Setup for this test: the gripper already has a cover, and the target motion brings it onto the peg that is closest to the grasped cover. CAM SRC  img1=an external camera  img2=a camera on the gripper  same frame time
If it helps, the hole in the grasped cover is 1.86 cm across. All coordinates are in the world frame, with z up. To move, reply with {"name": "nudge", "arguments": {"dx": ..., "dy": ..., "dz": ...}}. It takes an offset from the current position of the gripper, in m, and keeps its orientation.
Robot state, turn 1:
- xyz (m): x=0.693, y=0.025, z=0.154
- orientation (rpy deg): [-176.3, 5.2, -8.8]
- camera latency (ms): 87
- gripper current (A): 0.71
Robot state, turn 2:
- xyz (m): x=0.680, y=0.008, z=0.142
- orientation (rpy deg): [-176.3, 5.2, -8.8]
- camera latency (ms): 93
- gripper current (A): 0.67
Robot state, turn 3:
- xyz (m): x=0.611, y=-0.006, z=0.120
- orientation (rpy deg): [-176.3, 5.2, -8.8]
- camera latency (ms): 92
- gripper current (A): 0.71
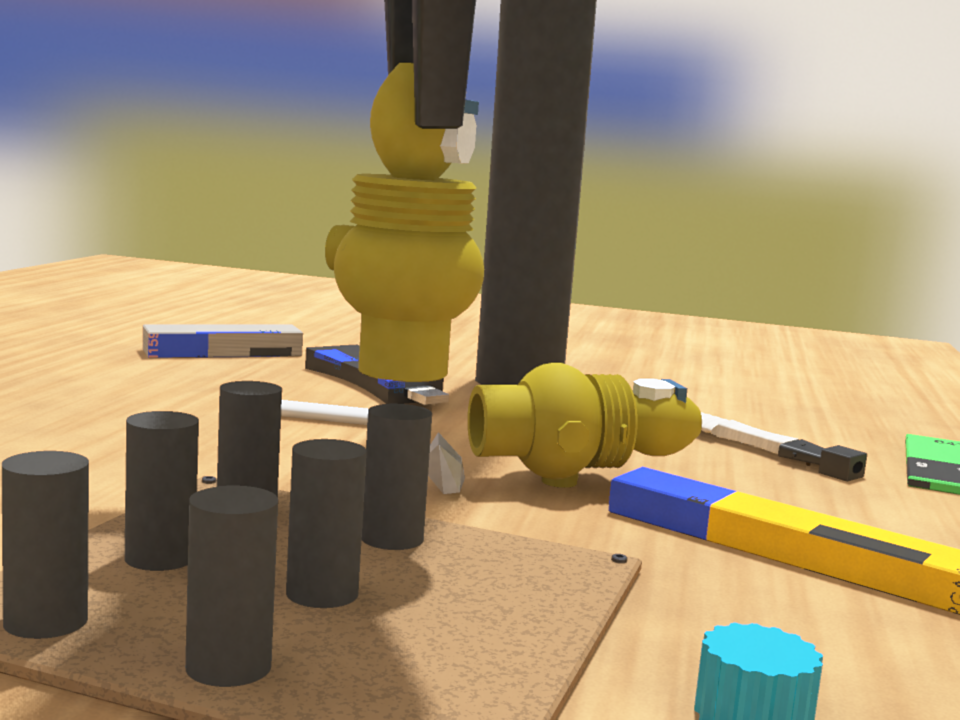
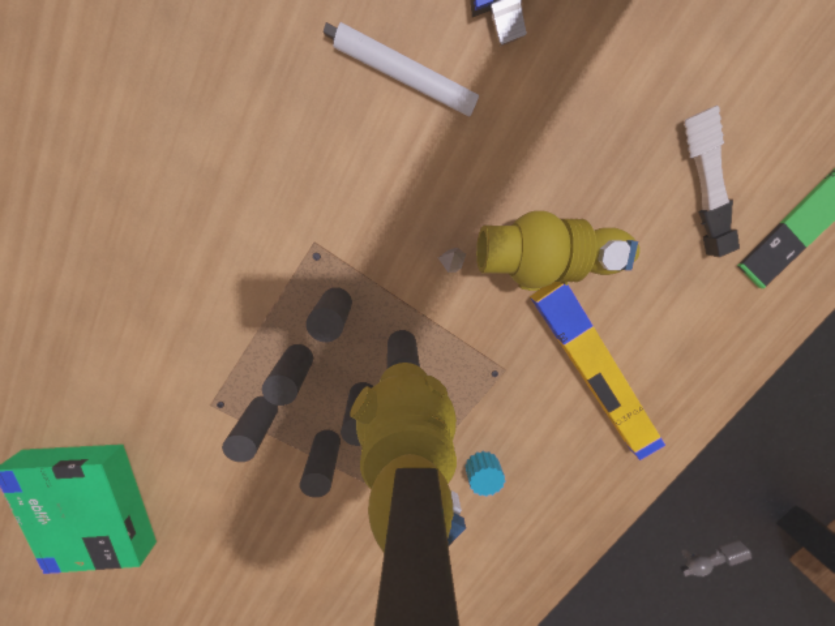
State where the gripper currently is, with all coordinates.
x=0.611, y=-0.006, z=0.120

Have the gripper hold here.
{"name": "nudge", "arguments": {"dx": 0.000, "dy": 0.000, "dz": 0.000}}
